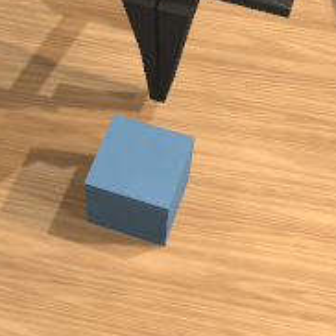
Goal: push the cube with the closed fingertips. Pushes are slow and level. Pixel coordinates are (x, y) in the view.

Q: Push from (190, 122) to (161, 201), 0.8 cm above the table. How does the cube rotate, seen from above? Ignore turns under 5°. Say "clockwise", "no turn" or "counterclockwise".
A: clockwise
